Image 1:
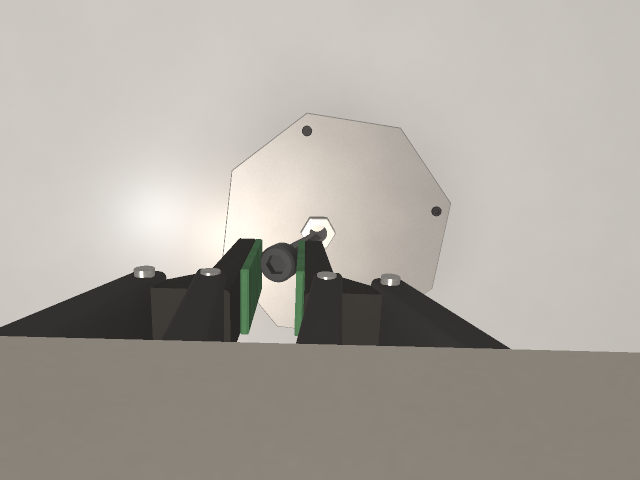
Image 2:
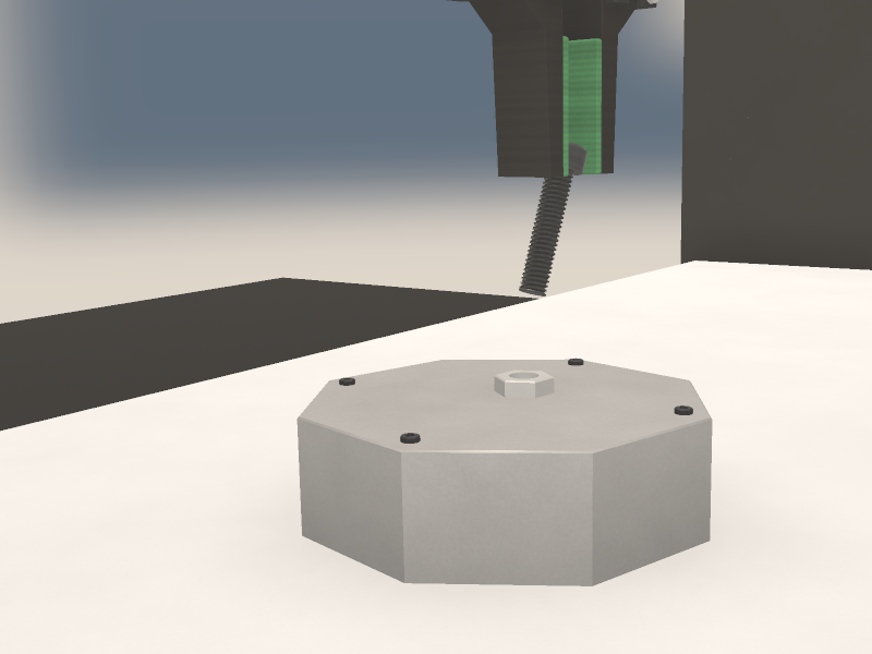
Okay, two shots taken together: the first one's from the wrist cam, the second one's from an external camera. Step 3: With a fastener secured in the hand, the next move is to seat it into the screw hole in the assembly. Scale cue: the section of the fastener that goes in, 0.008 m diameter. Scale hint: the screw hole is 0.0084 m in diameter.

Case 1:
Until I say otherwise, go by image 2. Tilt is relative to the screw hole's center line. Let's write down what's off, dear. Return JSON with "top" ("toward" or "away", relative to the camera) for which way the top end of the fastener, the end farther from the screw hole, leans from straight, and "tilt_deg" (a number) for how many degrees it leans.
{"top": "away", "tilt_deg": 13}
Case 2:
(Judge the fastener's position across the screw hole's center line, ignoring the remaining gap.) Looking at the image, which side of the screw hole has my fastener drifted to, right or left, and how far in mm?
Right, 2.4 mm
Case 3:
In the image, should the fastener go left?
Yes
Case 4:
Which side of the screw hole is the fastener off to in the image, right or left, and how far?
Right, 2.4 mm
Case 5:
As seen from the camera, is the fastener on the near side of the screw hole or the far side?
far
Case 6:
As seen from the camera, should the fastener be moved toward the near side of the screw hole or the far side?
near
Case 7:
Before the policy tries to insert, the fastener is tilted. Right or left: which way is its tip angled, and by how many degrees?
Left, 13 degrees
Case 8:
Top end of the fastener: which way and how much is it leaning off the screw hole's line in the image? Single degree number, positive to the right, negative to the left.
13°
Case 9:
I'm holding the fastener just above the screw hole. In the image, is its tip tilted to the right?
No
